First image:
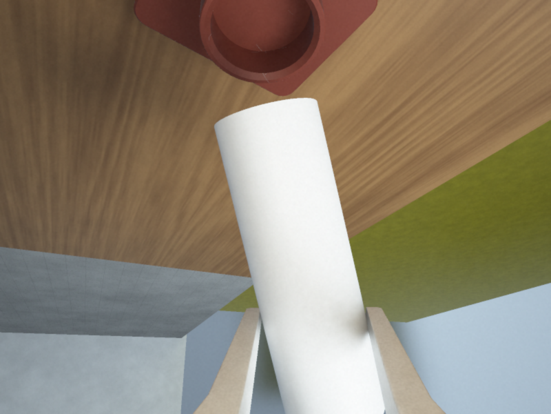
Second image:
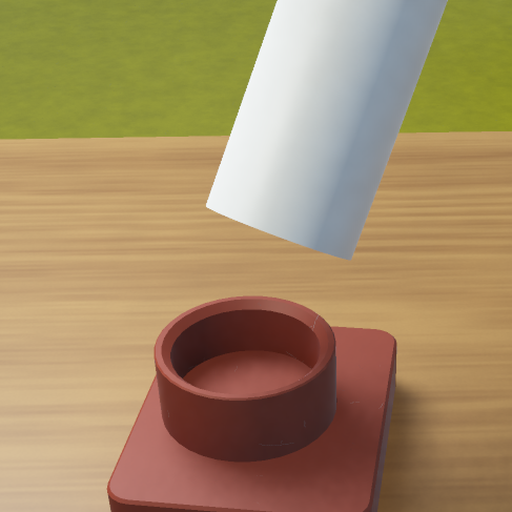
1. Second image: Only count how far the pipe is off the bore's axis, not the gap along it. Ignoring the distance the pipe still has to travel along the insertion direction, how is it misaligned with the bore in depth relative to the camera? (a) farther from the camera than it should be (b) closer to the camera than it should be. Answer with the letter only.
a
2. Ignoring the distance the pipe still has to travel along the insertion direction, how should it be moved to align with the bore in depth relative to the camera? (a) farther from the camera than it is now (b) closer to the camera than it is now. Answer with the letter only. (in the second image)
b
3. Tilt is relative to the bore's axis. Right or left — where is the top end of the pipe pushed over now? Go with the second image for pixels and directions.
It is pushed over to the right.
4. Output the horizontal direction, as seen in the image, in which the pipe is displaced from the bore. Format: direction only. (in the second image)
right
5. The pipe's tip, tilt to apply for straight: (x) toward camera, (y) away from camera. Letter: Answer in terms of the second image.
y
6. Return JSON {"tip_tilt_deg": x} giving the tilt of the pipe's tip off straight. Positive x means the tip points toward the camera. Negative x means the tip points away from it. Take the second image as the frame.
{"tip_tilt_deg": 25.7}
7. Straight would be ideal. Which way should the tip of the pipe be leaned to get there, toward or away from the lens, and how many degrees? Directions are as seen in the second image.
Away from the lens, 25.7°
